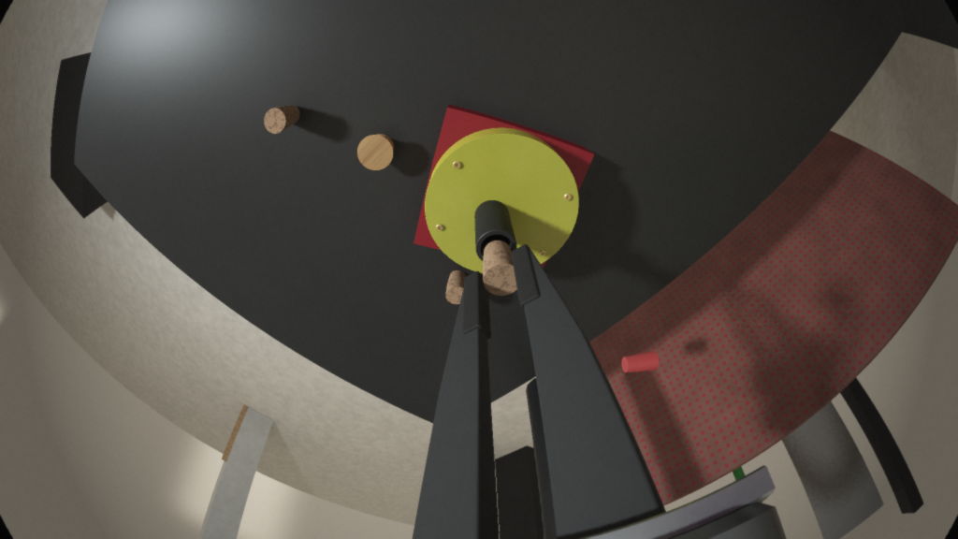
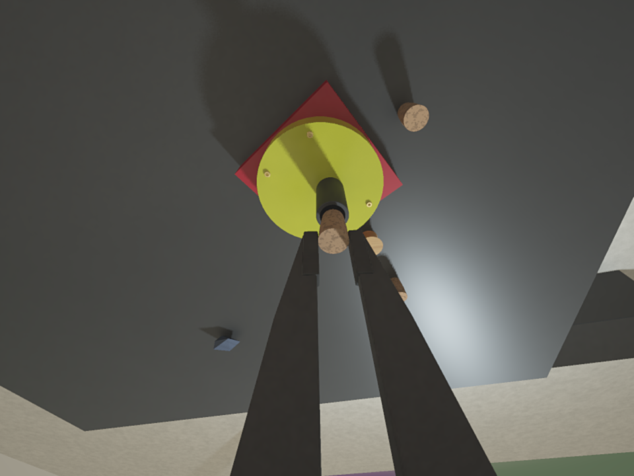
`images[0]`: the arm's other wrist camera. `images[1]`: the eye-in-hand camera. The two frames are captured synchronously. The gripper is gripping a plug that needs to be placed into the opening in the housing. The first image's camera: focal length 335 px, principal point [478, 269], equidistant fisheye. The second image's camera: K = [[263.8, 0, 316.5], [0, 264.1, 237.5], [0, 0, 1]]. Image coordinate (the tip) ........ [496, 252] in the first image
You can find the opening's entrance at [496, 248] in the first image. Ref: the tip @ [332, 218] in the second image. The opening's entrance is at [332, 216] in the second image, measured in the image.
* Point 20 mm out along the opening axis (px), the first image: [499, 269]
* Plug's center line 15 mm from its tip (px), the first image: [500, 267]
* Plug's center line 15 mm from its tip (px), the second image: [333, 231]
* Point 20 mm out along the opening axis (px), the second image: [334, 232]
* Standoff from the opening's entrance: 3.4 mm
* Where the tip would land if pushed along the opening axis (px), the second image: [332, 216]
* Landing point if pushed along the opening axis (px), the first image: [496, 248]
